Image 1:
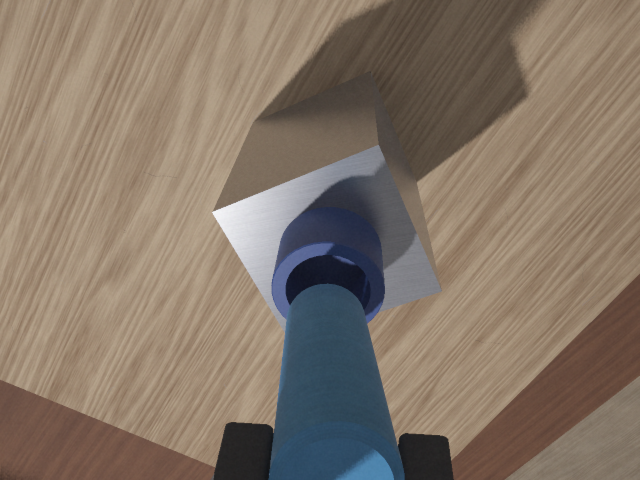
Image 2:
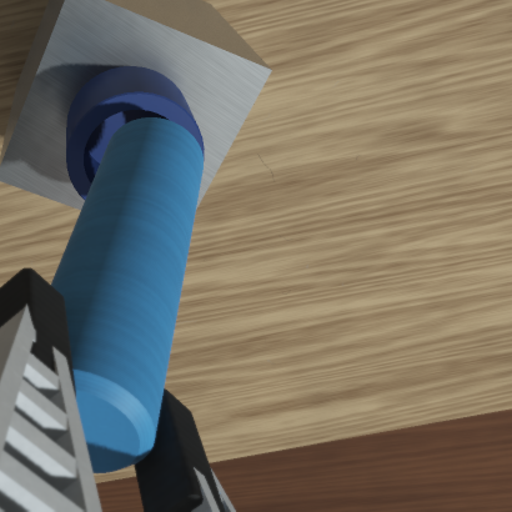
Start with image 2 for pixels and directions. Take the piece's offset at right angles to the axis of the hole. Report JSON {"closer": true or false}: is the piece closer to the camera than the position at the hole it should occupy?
{"closer": true}

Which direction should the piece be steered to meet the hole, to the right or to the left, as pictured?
It should be steered to the left.

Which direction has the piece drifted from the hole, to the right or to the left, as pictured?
It has drifted to the right.

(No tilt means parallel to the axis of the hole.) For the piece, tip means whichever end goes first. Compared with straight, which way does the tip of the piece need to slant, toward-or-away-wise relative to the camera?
Away from the camera

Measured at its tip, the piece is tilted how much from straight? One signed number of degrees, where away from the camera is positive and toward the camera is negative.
-5°

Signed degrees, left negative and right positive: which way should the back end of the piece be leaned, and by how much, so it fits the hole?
+16°

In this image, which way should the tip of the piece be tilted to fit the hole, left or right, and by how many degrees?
Left, 16 degrees
